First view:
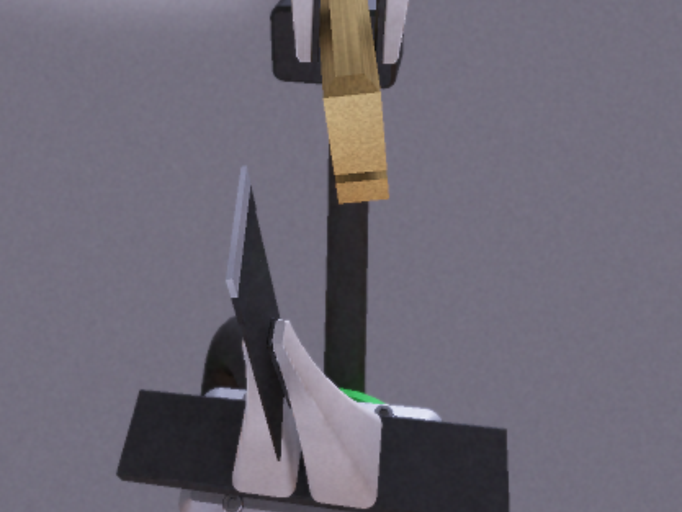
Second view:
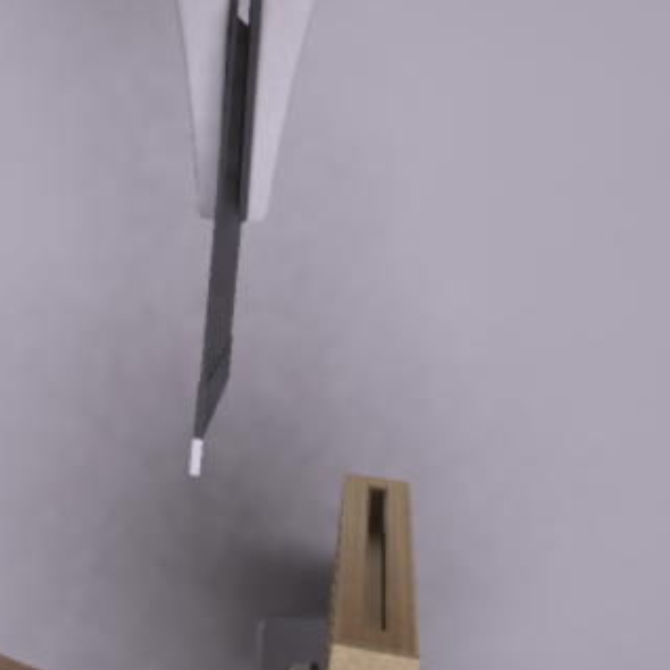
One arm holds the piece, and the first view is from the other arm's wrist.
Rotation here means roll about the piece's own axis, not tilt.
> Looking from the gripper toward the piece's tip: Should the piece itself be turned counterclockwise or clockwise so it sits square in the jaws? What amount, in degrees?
counterclockwise, 8.2 degrees
